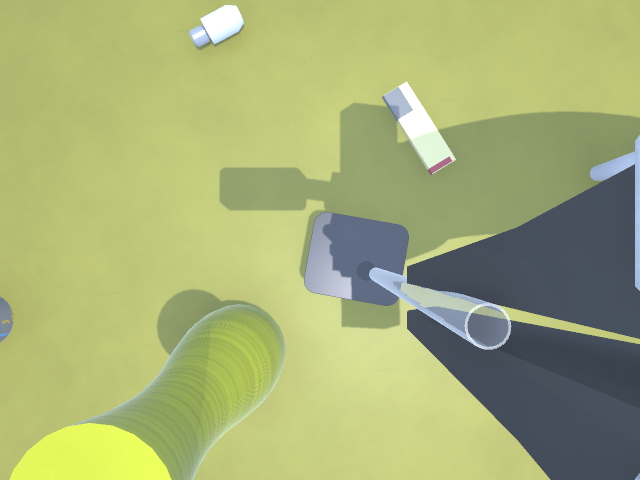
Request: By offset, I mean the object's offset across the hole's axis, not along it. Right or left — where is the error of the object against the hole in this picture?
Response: Right
